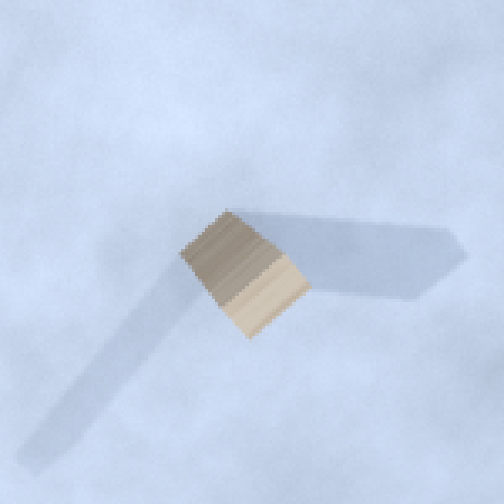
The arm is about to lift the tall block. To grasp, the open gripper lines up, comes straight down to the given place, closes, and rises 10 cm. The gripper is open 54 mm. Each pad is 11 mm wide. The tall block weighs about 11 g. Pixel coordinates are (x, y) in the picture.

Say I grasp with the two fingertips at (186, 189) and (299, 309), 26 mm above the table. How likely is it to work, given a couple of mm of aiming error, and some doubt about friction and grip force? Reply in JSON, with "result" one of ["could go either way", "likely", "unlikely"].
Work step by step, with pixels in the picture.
Way in: clear.
The fingers overlap it by 44 mm from their tips.
Width at the pads: 12 mm
Once gripped, the pads press on it head-on.
Weight: about 11 g
Center of mass: (237, 267), 6 mm horizontally from the middle of where it's gripped
The pads can hold that.
Answer: {"result": "likely"}
